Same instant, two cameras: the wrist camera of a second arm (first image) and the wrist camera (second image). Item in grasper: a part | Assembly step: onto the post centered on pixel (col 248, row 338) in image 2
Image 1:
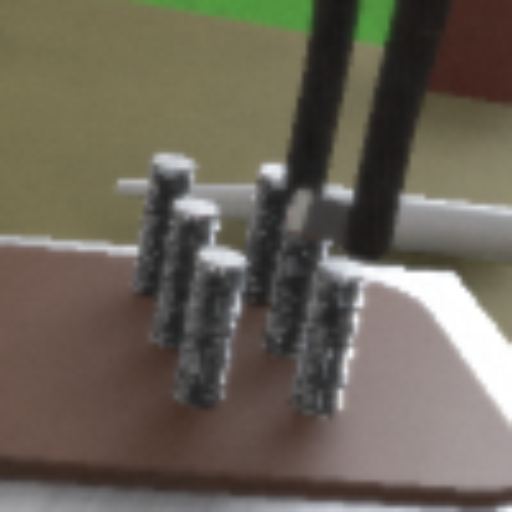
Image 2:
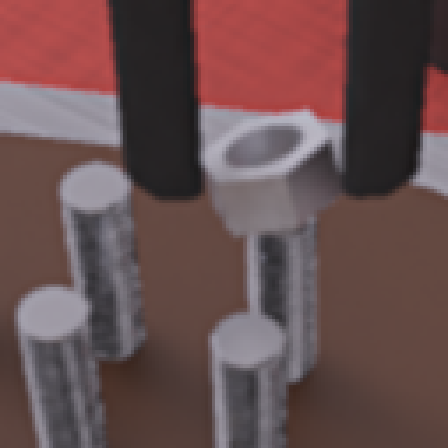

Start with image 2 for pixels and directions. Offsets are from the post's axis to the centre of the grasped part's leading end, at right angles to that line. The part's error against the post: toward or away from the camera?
Away

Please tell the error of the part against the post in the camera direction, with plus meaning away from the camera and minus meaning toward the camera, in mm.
+12.1 mm

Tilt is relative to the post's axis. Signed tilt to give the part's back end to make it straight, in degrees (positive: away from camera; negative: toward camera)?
-15°

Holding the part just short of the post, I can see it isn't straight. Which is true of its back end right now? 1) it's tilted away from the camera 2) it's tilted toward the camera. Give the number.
1

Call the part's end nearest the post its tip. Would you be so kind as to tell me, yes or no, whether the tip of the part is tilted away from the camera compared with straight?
No

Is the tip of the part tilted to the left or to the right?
The tip is tilted to the right.

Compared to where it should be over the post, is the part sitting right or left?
right

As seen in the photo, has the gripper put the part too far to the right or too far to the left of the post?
It has put it too far to the right.
